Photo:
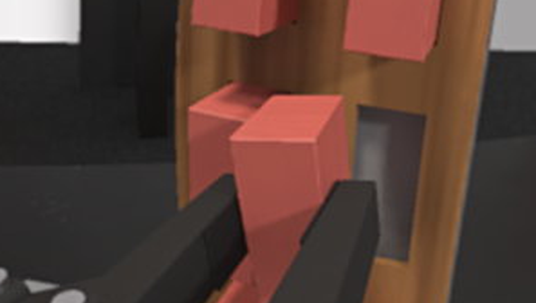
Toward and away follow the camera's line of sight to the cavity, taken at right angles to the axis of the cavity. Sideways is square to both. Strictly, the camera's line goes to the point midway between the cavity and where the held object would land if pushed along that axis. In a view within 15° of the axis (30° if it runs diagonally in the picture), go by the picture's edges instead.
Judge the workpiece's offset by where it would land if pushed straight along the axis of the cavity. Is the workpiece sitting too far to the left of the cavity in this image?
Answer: Yes

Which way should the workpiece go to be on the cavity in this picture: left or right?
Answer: right

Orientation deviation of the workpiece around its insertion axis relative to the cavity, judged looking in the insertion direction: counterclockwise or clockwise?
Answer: counterclockwise

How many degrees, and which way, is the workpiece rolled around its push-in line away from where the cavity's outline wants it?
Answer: 9° counterclockwise.

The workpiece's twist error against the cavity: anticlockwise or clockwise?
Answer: The twist error is anticlockwise.

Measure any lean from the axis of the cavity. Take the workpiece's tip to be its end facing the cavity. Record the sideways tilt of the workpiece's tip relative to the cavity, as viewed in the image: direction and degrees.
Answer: Left, 4°

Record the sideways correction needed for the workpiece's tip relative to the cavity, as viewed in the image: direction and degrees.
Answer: Right, 4°

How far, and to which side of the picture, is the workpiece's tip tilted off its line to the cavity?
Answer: 4° to the left
